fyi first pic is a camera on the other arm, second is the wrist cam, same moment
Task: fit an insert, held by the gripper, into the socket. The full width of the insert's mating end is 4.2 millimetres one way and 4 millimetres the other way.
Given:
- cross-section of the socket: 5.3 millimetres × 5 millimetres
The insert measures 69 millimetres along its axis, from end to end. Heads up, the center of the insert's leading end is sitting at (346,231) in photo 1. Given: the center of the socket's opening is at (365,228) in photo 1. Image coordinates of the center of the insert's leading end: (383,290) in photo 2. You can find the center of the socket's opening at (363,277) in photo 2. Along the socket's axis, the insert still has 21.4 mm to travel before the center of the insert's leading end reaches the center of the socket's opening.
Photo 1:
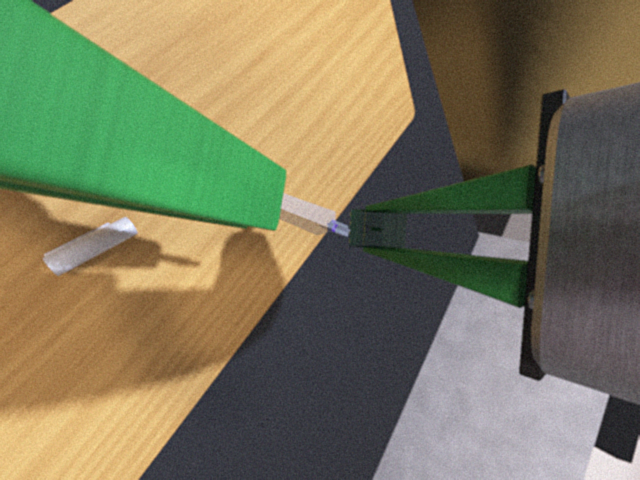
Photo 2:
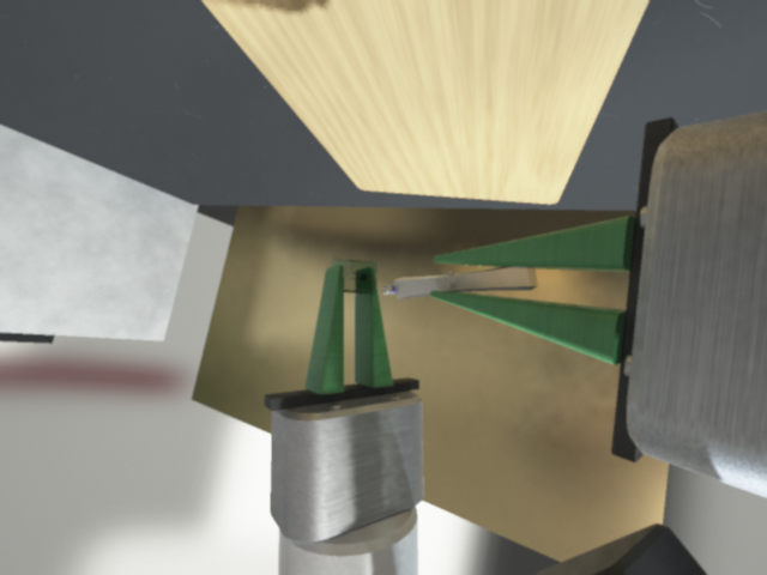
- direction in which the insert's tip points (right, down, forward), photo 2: [-0.73, 0.08, 0.68]
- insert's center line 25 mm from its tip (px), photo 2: (426,285)
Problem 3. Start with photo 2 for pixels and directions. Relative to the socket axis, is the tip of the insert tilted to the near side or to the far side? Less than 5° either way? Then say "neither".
near side
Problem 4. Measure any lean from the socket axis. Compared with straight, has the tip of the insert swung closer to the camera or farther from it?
closer
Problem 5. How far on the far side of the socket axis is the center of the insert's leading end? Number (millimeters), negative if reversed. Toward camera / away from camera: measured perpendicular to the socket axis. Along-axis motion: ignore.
-1.1
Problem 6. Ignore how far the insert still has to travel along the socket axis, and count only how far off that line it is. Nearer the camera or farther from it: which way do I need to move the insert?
Farther from it.
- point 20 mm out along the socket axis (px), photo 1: (338,227)
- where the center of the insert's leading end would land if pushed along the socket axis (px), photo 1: (375,232)
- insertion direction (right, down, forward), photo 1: [0.64, 0.00, 0.77]
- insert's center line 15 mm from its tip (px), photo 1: (316,220)
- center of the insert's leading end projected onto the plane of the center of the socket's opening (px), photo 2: (360,286)
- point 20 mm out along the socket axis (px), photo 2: (385,279)
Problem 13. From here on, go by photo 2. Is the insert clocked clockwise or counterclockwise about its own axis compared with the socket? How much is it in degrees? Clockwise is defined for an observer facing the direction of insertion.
Hard to tell from this view: probably between 8° counterclockwise and 36° counterclockwise. A closer look or another angle would help.
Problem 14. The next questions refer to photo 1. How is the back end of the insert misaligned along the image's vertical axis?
Tilted up
